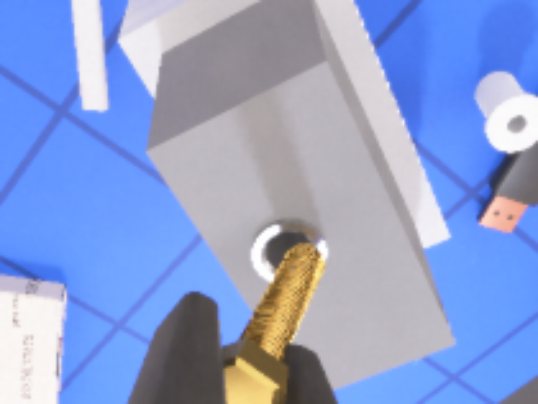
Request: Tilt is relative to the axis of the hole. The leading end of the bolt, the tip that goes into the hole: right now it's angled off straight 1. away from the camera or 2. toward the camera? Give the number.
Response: 1
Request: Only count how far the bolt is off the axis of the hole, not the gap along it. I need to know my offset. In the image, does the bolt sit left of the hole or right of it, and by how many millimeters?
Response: Right of it, 3.0 mm
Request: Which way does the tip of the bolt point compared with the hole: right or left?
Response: Right
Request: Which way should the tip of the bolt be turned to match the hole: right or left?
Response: Left
